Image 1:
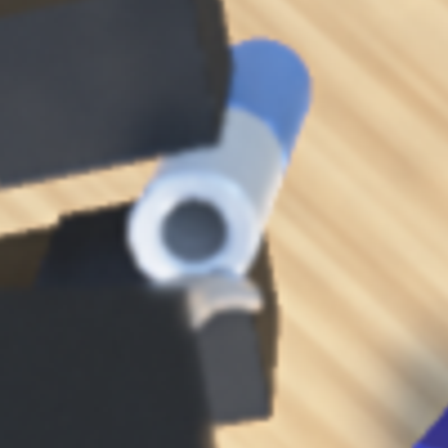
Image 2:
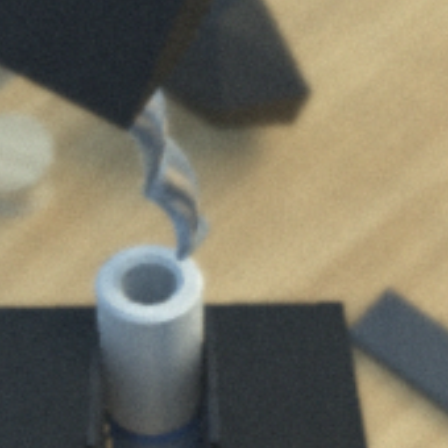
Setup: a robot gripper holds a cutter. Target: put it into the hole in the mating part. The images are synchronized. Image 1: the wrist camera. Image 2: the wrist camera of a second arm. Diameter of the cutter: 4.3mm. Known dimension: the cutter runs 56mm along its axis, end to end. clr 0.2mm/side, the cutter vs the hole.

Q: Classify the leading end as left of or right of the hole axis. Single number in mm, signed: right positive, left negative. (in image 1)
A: 4.1

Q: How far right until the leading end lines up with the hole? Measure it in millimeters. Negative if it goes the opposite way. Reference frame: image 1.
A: -4.1

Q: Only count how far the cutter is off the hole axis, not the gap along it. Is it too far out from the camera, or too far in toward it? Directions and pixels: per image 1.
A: Too far out from the camera, 1.7 mm.

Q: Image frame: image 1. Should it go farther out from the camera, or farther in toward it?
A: Farther in toward the camera, 1.7 mm.

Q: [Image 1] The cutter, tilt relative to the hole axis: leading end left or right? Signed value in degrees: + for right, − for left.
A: 21
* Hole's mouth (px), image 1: (192,234)
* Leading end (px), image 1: (235,287)
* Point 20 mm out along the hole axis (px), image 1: (140,346)
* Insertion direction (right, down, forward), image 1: [0.31, -0.48, 0.82]
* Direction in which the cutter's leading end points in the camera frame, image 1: [0.60, -0.27, 0.75]
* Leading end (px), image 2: (192,239)
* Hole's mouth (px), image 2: (148,279)
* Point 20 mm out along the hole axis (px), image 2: (140,67)
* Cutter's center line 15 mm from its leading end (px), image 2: (145,134)
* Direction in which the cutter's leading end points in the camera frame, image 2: [0.24, 0.31, 0.92]
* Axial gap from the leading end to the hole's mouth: 1.8 mm
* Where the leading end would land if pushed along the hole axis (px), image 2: (192,255)
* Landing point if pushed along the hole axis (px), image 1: (239,277)

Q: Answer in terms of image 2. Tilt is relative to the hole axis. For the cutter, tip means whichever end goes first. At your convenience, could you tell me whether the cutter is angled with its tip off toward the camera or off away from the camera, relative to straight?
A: Away

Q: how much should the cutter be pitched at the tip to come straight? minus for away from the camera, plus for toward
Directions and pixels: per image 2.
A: +17°

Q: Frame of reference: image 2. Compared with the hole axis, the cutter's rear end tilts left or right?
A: Left

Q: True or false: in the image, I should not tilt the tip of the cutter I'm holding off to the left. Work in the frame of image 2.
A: False
